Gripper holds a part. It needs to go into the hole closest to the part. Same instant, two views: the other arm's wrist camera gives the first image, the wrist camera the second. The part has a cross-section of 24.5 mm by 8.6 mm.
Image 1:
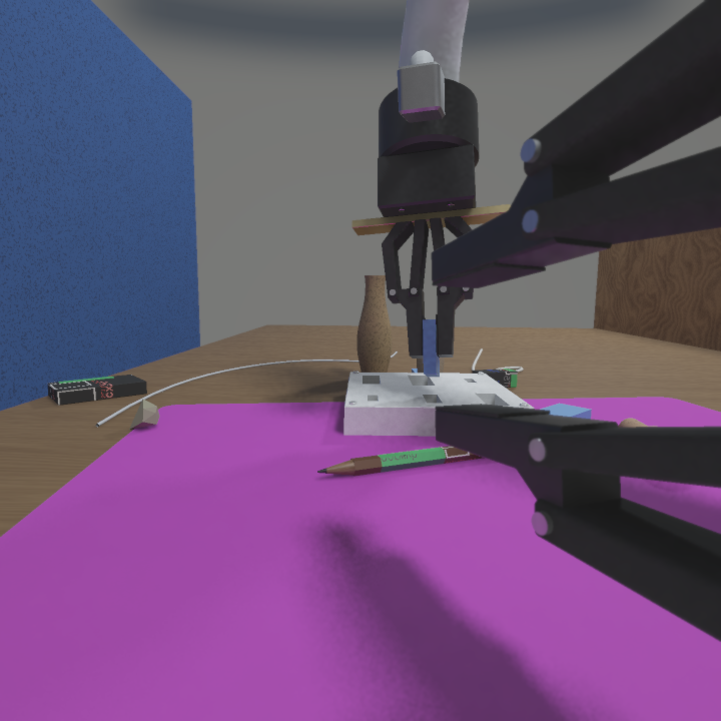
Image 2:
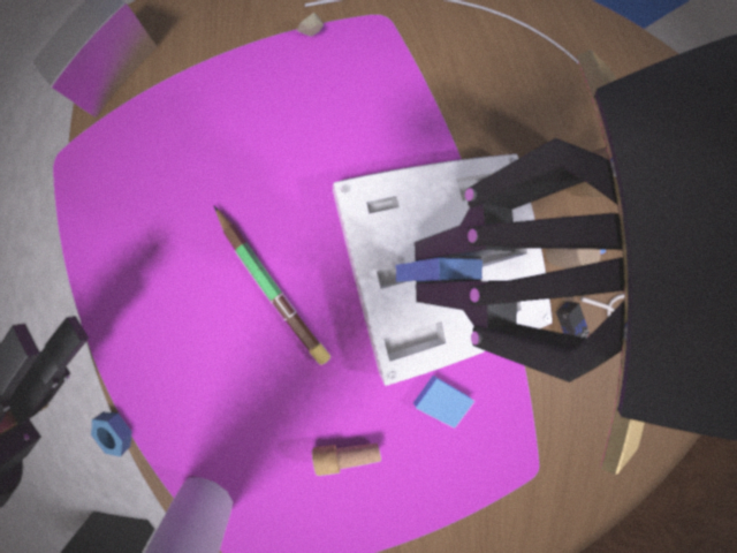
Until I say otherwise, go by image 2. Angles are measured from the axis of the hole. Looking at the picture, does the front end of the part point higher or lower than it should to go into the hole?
lower

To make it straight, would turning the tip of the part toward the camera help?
No

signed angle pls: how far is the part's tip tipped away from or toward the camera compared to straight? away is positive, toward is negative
-14.2°

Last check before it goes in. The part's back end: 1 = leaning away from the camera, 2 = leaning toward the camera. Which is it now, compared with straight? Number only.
1

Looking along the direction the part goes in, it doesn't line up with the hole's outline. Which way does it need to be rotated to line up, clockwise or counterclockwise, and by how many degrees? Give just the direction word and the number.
counterclockwise 14.2

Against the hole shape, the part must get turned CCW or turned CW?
CCW

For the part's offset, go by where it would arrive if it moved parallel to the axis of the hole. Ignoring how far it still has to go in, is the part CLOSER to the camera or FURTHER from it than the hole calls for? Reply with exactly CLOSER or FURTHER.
FURTHER

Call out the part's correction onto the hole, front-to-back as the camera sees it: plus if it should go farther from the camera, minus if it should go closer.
-4.6 mm

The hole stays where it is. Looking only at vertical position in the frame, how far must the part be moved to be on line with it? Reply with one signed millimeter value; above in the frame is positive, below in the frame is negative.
-1.6 mm
